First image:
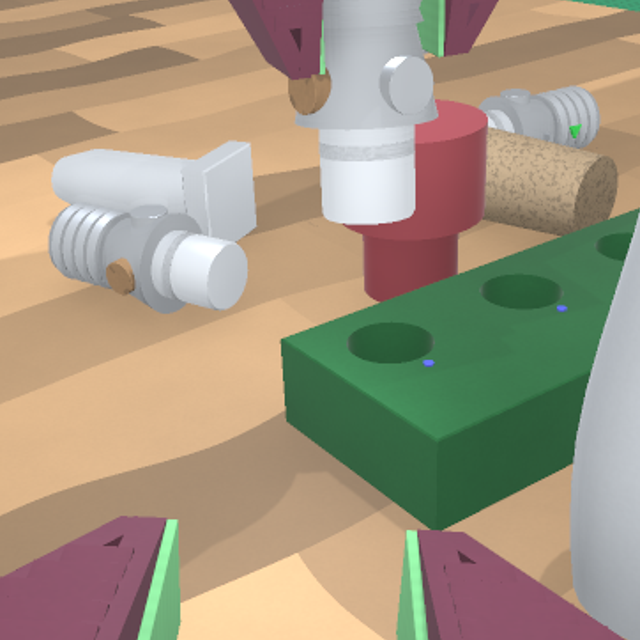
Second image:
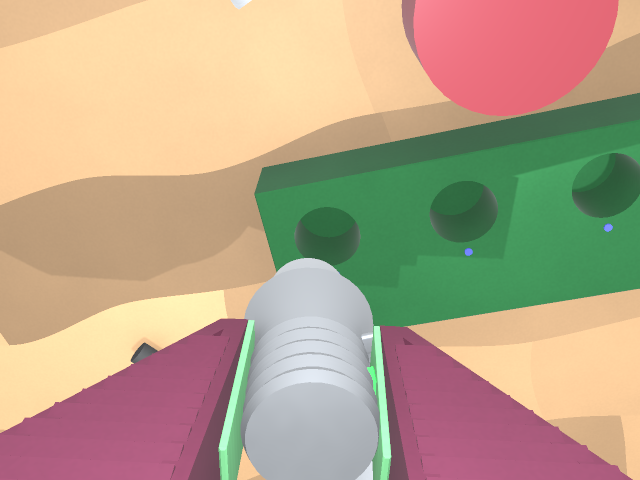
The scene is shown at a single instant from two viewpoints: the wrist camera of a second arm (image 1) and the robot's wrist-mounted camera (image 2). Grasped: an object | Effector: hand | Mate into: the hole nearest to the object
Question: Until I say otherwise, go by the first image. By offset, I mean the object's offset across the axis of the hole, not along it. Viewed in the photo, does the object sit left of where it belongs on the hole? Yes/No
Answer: Yes
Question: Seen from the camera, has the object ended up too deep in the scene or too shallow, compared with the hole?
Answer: Too shallow
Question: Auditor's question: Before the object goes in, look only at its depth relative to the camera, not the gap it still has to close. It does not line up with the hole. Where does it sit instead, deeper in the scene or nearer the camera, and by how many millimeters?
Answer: Nearer the camera, 1.6 mm
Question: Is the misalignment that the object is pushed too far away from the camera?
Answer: No
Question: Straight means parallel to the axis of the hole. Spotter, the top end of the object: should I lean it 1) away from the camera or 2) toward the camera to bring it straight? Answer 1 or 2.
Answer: 2
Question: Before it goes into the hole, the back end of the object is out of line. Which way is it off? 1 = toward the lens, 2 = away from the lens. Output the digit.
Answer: 2
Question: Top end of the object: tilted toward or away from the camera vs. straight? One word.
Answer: away
